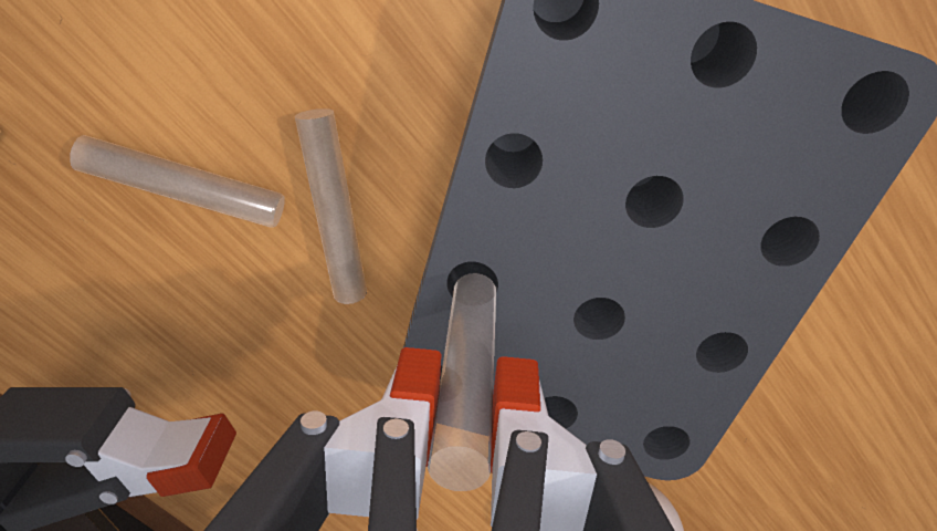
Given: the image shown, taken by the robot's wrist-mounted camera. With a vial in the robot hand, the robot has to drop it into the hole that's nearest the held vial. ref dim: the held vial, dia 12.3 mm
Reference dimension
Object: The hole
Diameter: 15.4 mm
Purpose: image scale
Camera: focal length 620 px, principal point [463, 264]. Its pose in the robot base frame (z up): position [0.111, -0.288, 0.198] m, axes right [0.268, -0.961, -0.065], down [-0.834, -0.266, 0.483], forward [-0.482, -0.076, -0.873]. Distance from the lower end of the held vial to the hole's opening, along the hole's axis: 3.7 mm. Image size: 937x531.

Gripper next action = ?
It's lined up and straight, so push it straight in.
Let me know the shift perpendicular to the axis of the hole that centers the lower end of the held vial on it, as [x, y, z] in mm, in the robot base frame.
[-0.5, 0.9, 0.0]
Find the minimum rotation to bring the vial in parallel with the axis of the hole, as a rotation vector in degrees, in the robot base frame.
[0, 0, 0]
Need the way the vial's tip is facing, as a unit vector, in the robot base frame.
[0.00, 0.00, -1.00]
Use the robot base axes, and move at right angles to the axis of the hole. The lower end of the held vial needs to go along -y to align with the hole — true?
No
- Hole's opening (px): [472, 284]
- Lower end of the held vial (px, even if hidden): [475, 290]
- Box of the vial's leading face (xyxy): [456, 273, 494, 306]
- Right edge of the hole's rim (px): [498, 286]
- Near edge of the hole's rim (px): [474, 261]
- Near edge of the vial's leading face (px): [476, 273]
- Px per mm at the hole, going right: 3.4
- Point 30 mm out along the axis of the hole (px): [466, 344]
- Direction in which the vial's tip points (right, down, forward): [0.06, -0.48, 0.88]
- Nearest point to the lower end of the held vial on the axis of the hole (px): [471, 290]
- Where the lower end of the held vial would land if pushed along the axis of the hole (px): [475, 283]
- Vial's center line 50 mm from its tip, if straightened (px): [464, 407]
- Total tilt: 0°
